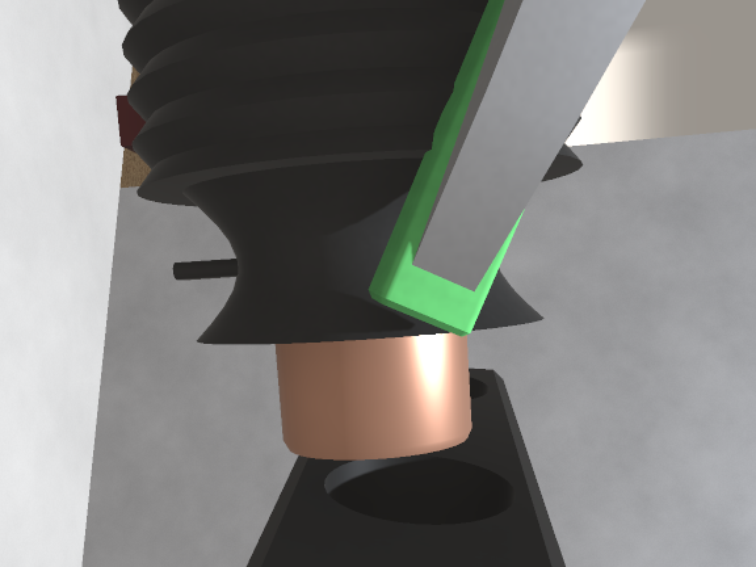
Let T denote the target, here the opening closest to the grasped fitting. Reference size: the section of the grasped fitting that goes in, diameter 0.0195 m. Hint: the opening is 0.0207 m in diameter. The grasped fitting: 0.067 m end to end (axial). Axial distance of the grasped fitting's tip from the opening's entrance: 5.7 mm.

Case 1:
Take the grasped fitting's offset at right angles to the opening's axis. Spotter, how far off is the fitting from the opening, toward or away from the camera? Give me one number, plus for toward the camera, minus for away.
+3 mm
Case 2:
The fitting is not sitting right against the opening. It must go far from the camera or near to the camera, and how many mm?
Far from the camera, by 3 mm.
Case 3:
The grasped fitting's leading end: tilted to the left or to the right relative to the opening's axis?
right
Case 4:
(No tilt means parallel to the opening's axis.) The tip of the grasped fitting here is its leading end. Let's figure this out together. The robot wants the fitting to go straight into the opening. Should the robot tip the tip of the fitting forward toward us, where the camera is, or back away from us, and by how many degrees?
Back away from us, 7 degrees.
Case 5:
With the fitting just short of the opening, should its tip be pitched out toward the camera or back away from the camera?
Back away from the camera
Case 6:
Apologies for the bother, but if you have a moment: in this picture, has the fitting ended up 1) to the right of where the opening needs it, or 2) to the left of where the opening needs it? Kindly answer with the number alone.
2
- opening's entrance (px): (419, 486)
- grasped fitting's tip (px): (378, 440)
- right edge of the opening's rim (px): (514, 491)
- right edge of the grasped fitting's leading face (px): (467, 435)
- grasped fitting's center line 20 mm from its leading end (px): (364, 245)
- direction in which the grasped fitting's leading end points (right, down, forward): [0.07, 0.99, 0.13]
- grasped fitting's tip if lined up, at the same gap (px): (422, 435)
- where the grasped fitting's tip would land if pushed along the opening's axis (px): (375, 492)
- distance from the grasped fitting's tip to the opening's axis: 5 mm
